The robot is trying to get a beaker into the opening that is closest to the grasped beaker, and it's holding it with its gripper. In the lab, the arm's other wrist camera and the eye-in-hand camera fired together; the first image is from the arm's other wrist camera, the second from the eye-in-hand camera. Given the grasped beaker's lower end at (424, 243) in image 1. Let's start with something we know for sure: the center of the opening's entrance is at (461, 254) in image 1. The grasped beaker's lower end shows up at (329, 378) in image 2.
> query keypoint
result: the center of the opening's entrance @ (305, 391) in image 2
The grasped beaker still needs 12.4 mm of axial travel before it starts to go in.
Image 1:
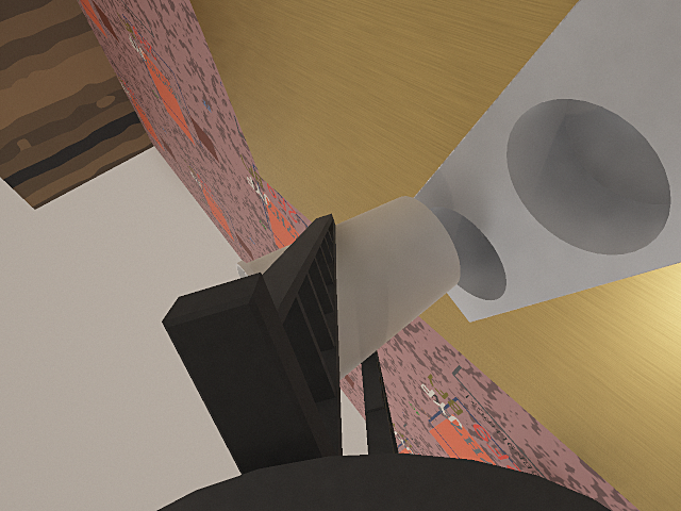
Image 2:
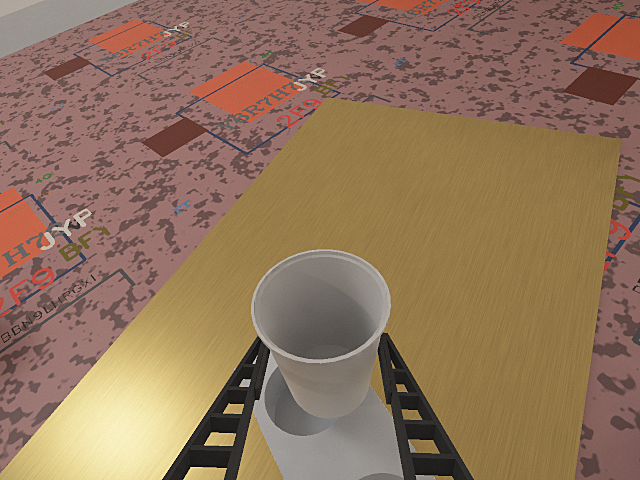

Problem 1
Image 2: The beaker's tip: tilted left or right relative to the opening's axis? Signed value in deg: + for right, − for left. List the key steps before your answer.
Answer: Tip at (329, 378)
50 mm back along its center line: (322, 318)
If it were straight, that would be at (313, 322)
The difference has a component of 9.9 px right
At about 2.55 px/mm, that's 9.9 / 2.55 = 3.9 mm
Its tail end leans asin(3.9 / 50) = 4° that way, so its tip points left
So: -4
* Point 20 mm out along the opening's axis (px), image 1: (422, 284)
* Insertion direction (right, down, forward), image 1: [0.79, -0.55, 0.28]
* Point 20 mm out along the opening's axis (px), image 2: (298, 373)
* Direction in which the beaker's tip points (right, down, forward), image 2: [0.07, 0.70, 0.71]
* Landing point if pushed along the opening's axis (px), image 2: (332, 389)
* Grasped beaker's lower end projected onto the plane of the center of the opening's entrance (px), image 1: (448, 224)
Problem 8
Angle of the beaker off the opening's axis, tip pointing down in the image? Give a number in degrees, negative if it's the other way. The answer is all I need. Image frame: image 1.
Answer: +4
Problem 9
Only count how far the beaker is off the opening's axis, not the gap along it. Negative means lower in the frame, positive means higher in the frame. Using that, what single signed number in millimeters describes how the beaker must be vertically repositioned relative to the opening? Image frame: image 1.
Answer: -11.7 mm
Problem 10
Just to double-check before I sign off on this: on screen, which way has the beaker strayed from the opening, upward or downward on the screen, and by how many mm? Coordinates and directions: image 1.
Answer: Upward, 11.7 mm
